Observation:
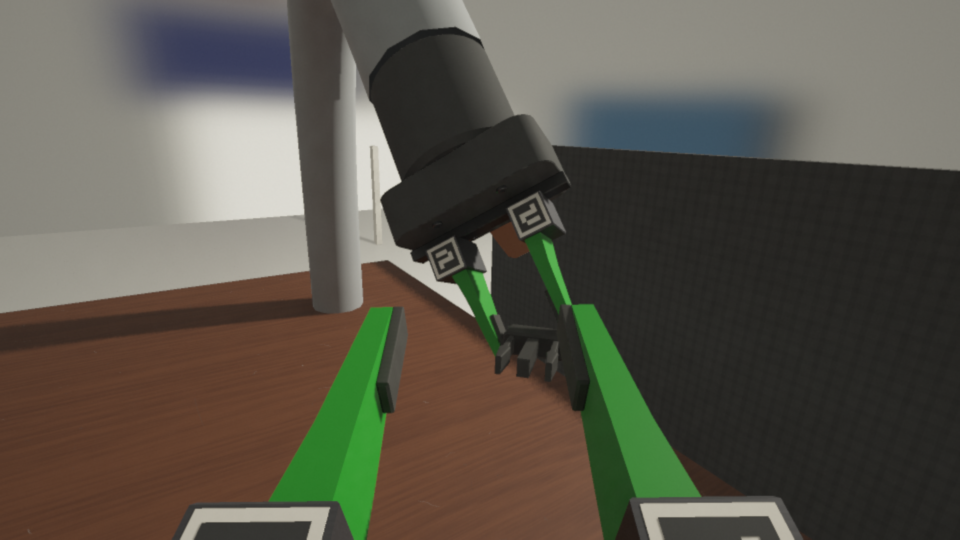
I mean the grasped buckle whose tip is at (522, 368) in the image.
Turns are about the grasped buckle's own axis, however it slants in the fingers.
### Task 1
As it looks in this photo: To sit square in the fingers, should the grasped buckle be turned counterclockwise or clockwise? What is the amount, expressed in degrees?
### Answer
30° counterclockwise
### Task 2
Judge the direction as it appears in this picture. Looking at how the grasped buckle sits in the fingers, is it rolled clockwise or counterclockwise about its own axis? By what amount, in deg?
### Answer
30° clockwise
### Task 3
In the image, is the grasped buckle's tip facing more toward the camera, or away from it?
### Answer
toward
